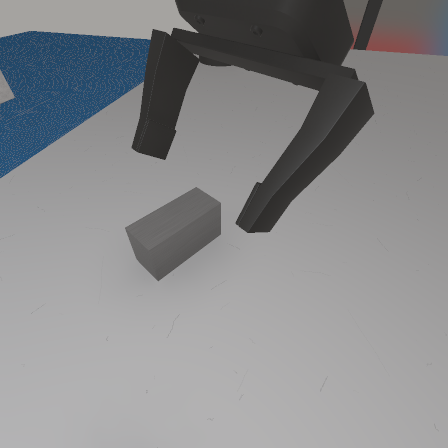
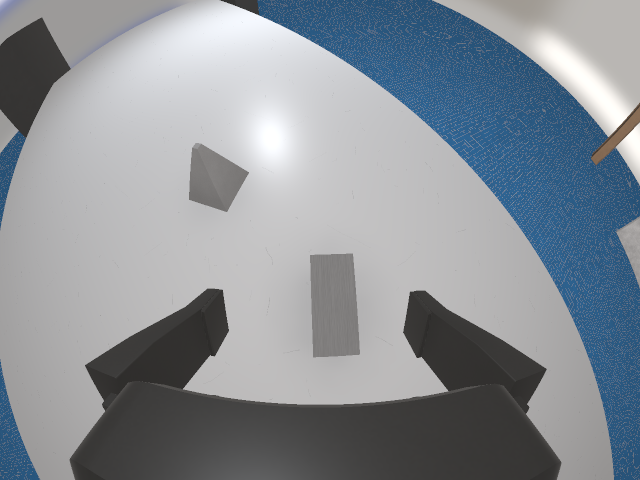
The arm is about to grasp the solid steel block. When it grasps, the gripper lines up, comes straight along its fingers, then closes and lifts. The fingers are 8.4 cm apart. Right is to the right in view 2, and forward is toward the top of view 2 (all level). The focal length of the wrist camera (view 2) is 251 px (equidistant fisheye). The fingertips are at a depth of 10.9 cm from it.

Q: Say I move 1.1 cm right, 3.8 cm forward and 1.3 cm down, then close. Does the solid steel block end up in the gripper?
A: No.

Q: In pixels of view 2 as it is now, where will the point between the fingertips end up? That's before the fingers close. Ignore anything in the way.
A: [336, 246]

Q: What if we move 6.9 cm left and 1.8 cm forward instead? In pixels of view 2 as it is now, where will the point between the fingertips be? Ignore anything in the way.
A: [181, 271]

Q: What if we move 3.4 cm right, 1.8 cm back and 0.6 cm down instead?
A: [387, 350]

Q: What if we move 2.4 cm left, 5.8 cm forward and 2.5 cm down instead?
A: [278, 221]
